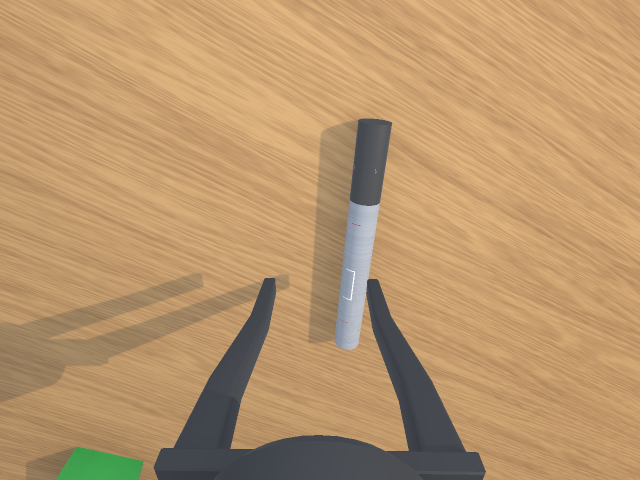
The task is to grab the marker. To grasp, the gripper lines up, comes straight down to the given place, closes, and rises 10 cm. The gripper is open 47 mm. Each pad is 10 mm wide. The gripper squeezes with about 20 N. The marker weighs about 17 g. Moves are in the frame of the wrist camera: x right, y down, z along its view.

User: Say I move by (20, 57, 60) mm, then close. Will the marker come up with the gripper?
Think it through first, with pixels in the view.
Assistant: Open fingertips: (315, 357) and (384, 357)
Their height above the table: 7 mm
Way in: clear.
Between the pads: nothing. They close 11 mm to the side of it.
Answer: No.
